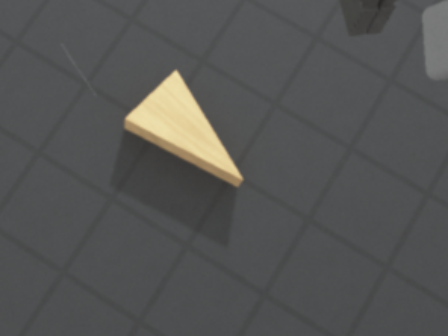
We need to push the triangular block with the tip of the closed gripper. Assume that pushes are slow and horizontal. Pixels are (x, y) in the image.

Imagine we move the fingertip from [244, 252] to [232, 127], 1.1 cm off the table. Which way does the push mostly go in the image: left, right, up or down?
up

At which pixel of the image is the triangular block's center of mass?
[179, 126]

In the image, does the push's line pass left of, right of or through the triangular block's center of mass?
Right of it

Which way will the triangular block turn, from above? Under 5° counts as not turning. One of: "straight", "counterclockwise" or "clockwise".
counterclockwise
